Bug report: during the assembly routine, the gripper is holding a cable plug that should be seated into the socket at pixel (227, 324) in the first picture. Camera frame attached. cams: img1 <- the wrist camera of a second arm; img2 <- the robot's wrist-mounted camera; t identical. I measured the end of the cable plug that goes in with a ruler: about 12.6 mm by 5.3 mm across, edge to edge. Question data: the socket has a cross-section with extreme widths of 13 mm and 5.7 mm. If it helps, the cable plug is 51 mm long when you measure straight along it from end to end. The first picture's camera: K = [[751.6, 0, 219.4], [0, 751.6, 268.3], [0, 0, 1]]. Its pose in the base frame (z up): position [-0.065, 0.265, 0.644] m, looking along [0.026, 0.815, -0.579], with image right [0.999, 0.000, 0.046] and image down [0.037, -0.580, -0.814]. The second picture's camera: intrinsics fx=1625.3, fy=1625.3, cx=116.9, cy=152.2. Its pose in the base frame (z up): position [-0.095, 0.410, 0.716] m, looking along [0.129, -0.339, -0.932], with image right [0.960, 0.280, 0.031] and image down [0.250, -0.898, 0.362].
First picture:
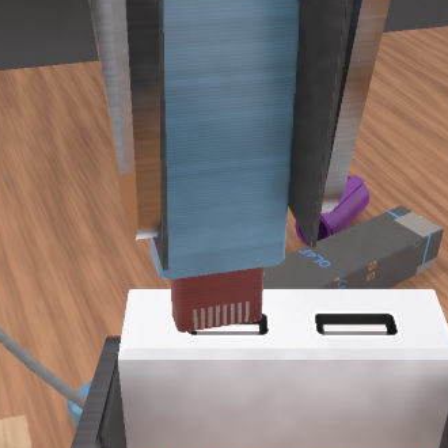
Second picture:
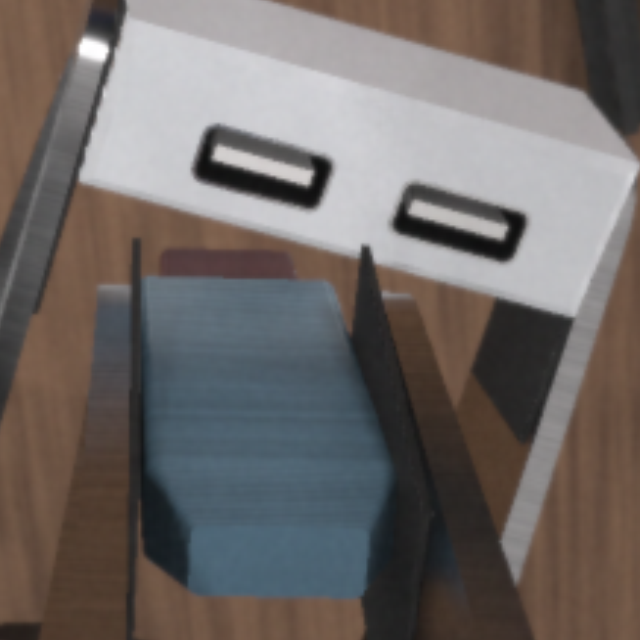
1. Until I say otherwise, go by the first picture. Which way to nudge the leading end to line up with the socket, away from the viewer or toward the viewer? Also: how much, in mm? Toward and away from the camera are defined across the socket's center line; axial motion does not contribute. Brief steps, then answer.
The first picture: leading end at (216, 317), socket at (227, 324)
The second picture: leading end at (225, 273), socket at (263, 168)
Let g be the gap along the axis, d the offset away from the first picture's camera, and s the offset to the right in the first picture
s ≈ -1.7 mm
In the first picture it looks 1.0 mm out along the axis: 0.77 g + 0.64 d + 0.01 s = 1.0
In the second picture it looks 9.2 mm out along the axis: 0.37 g - 0.82 d + 0.45 s = 9.2
Solving: g = 8.3 mm, d = -8.4 mm
So: 8.4 mm away
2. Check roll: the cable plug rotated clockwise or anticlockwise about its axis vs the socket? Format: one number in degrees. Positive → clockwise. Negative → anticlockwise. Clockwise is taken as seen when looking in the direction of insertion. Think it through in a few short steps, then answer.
Across its leading end, its midline runs from (174, 323) to (258, 311)
Matched to the socket, that would run from (173, 317) to (259, 317)
So it's rolled about 15° anticlockwise
So: -15
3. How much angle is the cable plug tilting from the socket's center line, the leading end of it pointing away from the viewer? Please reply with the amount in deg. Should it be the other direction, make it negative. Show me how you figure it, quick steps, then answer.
Leading end at (216, 317)
30 mm back along its center line: (217, 122)
If it were straight, that would be at (216, 127)
The difference has a component of 5.0 px away from the viewer
At about 3.43 px/mm, that's 5.0 / 3.43 = 1.5 mm
Its rear end leans asin(1.5 / 30) = 3° that way, so its leading end points toward the viewer
So: -3
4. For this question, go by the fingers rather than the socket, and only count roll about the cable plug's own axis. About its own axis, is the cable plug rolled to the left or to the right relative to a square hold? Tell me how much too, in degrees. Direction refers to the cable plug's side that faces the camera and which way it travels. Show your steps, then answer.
Across its leading end, its midline runs from (174, 323) to (258, 311)
Square in the fingers, that would run from (174, 323) to (258, 311)
So it's rolled about 0°
So: 0 degrees
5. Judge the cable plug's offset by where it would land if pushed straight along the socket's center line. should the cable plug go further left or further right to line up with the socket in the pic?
further right
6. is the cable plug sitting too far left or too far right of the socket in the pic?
too far left
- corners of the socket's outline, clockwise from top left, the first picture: (188, 313), (267, 313), (268, 335), (186, 335)
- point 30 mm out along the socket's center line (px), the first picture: (229, 157)
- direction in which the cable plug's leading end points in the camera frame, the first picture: [-0.01, 0.84, 0.54]
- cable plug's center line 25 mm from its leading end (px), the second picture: (246, 390)
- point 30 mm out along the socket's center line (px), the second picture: (289, 300)
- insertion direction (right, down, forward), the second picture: [0.01, -0.35, 0.94]
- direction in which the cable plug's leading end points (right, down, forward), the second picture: [-0.01, -0.31, 0.95]
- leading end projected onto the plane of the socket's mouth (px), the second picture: (221, 239)
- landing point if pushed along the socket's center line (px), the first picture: (216, 359)
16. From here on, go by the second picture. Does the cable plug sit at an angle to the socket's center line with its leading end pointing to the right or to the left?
left
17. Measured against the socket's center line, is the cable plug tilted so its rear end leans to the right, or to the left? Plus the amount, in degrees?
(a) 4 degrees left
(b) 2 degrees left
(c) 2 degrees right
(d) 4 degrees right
c
